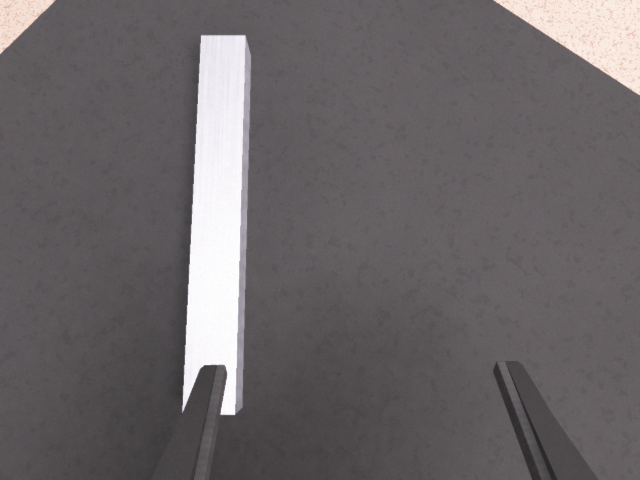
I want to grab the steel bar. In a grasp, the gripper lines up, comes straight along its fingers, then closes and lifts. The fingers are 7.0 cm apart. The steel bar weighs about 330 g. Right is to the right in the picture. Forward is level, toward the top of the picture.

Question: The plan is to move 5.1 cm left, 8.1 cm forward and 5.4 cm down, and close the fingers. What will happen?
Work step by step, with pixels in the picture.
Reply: Open fingertips: (139, 154) and (307, 152)
Their height above the table: 0.8 cm
Way in: clear.
The fingers overlap it by 1.3 cm from their tips.
Width at the pads: 1.8 cm
Once gripped, the pads press on it head-on.
Weight: about 330 g
Center of mass: (220, 213)
The pads can hold that.
Answer: It's held firmly, and lifts cleanly.

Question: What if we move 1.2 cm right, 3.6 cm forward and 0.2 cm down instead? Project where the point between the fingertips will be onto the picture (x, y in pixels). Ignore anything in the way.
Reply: (399, 234)

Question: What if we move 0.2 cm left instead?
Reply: (351, 366)

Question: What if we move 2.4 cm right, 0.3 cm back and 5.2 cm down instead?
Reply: (413, 364)

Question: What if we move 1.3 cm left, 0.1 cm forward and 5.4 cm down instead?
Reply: (313, 351)
